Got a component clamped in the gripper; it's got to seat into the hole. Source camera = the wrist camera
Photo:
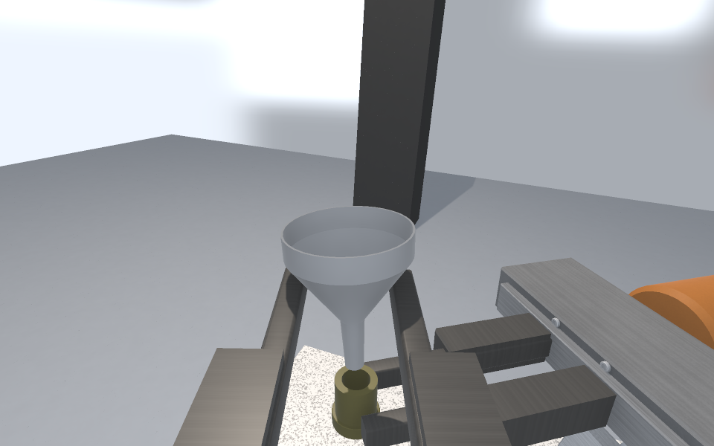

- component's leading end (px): (354, 363)
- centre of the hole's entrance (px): (356, 379)
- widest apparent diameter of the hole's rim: 29 px
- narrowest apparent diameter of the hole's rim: 22 px
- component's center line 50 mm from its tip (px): (349, 261)
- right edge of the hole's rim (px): (370, 379)
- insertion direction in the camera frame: [-0.01, 0.92, 0.39]
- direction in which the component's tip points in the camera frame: [0.04, 0.93, 0.37]
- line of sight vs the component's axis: 49°
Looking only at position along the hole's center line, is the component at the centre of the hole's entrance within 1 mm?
no
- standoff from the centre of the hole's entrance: 7 mm
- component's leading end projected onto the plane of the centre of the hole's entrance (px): (354, 375)
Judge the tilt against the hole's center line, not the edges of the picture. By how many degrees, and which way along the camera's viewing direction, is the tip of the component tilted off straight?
2° toward the camera
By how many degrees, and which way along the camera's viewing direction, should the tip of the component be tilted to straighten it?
2° away from the camera
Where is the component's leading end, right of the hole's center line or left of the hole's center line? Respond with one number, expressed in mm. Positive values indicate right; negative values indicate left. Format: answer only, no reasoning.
-1
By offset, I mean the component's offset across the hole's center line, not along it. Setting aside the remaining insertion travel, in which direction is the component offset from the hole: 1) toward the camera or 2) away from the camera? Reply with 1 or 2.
2
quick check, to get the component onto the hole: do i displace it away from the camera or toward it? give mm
toward the camera, 2 mm
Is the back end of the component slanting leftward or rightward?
It slants leftward.
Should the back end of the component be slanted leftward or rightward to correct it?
It should be slanted rightward.
